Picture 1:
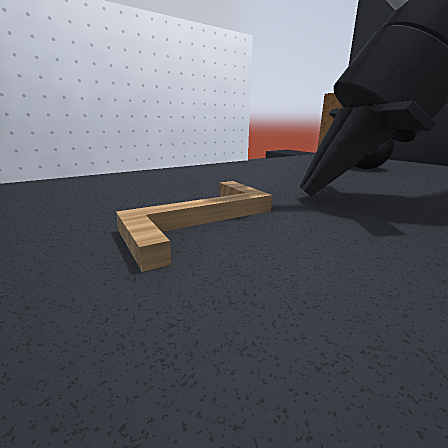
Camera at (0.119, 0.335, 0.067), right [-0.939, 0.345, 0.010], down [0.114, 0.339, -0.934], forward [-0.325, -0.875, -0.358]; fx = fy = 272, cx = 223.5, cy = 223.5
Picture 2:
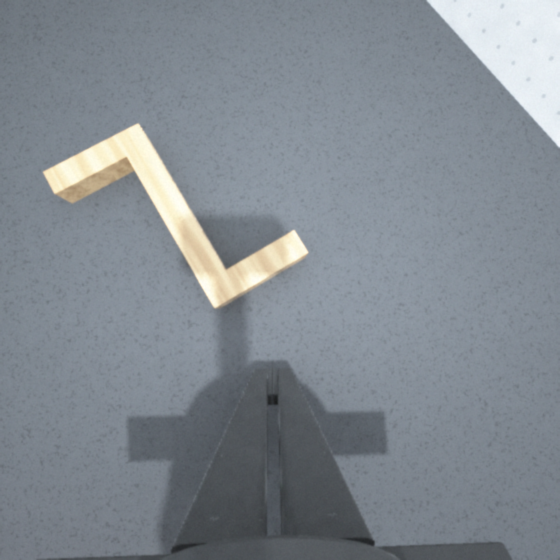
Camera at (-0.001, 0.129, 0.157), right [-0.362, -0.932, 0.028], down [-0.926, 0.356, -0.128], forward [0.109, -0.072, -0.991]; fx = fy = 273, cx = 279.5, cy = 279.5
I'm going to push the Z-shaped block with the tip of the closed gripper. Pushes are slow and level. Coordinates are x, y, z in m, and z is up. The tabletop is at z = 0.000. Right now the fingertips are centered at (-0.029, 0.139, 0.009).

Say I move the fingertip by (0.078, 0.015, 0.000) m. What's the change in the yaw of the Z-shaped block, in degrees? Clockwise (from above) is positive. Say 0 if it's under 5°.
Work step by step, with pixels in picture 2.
The push goes from (272, 372) to (196, 246).
In picture 2, it goes mostly up.
The center of mass is at (178, 216).
The push's line passes through the center of mass.
Pushing up, through the center of mass, slides it with almost no turn.
Answer: 0

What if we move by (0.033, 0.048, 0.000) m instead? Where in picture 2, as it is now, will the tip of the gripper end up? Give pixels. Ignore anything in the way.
(164, 347)

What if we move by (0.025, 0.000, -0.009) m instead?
(256, 326)

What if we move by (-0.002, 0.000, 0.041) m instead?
(275, 402)

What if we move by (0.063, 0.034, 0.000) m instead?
(171, 284)
